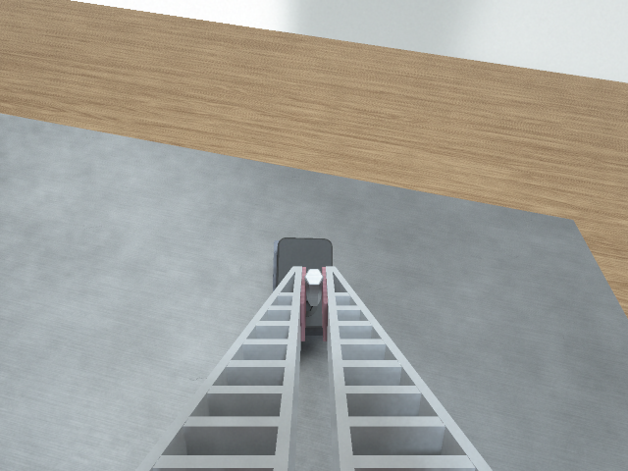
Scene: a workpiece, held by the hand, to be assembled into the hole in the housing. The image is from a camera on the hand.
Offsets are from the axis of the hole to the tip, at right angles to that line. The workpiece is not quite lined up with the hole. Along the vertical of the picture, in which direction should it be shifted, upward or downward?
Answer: Downward
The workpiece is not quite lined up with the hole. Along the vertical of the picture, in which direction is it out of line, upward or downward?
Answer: Upward
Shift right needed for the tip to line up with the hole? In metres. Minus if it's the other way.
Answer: -0.0009
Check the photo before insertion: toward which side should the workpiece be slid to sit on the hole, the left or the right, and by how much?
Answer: The left, 0.9 mm
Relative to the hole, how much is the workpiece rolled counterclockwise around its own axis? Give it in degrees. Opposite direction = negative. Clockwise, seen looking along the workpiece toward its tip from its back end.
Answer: 0
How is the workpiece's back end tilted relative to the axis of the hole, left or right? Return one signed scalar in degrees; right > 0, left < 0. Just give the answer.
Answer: -6
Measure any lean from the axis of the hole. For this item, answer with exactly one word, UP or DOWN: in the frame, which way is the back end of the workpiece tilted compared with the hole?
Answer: UP
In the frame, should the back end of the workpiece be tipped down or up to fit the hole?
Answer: down
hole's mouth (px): [307, 305]
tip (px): [314, 300]
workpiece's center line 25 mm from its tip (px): [314, 293]
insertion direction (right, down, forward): [-0.11, 0.24, 0.96]
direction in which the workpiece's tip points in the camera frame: [0.00, 0.29, 0.96]
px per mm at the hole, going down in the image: 1.9
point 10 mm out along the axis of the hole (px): [309, 304]
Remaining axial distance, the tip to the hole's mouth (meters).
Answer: Hard to tell when looking along the axis: probably 0.0060 to 0.0280 m. A side view would help.
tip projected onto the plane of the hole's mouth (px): [309, 303]
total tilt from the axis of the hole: 7°
